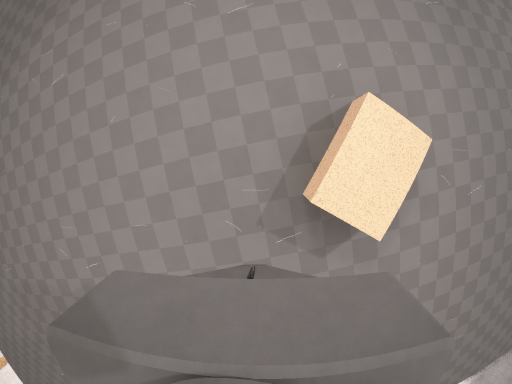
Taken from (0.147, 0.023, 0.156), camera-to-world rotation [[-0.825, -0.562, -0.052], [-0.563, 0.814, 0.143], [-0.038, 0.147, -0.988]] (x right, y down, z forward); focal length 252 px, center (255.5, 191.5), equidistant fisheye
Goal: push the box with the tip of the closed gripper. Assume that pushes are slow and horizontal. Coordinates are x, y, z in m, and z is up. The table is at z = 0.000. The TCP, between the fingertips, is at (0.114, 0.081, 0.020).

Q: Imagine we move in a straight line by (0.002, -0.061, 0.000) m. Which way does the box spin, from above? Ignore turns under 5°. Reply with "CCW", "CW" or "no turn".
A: CW
